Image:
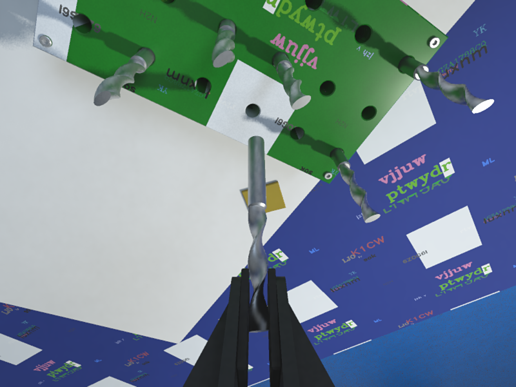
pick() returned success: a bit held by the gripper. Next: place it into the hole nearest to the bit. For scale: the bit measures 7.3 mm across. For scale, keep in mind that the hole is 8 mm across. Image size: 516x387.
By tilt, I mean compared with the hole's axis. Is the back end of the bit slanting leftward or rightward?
It slants leftward.
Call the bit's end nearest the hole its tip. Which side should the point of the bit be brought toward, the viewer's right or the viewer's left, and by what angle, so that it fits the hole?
The viewer's left, 4°
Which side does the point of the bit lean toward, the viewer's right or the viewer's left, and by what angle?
The viewer's right, 4°
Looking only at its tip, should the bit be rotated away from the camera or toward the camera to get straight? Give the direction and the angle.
Away from the camera, 21°
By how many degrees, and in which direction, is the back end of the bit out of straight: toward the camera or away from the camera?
21°, away from the camera
